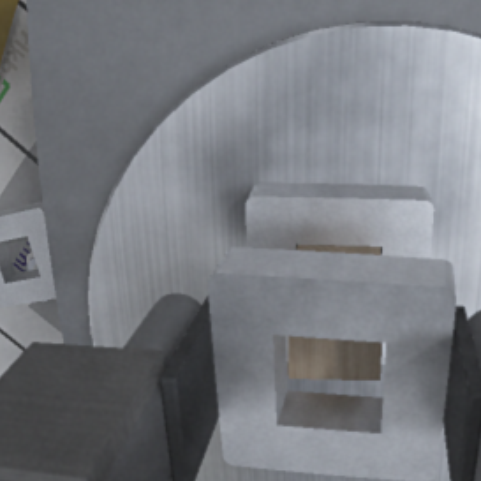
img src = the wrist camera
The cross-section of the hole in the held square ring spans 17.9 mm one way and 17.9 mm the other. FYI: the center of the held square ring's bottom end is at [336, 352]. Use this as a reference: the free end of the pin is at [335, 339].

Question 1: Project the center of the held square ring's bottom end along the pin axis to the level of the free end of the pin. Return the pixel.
[336, 343]
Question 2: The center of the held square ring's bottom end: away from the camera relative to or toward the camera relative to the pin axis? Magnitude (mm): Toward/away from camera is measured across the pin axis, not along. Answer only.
0.7 mm away
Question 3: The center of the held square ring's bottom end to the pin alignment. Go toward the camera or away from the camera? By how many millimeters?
0.7 mm toward
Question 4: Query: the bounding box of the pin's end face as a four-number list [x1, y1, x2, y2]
[287, 295, 384, 380]
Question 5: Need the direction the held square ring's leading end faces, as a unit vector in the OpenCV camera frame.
[0.08, -0.44, 0.89]
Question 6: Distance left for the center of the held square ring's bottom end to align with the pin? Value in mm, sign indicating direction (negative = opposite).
0.3
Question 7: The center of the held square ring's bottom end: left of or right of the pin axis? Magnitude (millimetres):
0.3 mm right
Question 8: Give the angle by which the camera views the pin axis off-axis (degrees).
28
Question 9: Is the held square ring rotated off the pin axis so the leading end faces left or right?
right
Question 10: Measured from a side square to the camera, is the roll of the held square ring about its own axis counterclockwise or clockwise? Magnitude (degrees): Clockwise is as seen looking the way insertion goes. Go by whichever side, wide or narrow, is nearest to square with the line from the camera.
10° counterclockwise
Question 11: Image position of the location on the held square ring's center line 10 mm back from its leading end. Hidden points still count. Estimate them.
[329, 383]
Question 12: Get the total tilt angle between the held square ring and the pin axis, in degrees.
5
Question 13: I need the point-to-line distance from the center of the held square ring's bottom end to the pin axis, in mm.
0.8
